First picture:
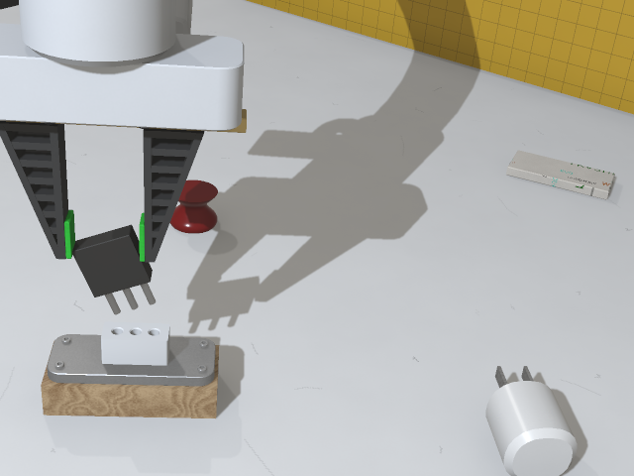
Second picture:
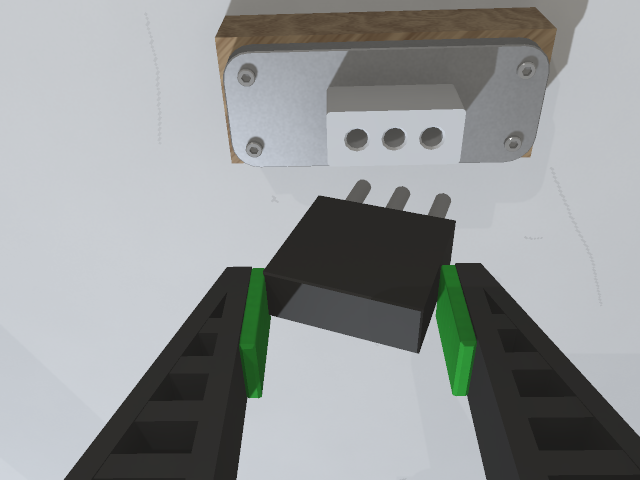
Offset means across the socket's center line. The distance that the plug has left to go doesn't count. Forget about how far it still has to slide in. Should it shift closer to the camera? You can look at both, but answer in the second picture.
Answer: Yes
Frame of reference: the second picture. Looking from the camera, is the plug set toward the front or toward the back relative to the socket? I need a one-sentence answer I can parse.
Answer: It is set toward the back.
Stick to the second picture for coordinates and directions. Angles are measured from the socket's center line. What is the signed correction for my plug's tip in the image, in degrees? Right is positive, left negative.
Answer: -20°
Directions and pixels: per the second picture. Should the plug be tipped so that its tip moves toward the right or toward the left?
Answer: Its tip should move toward the left.
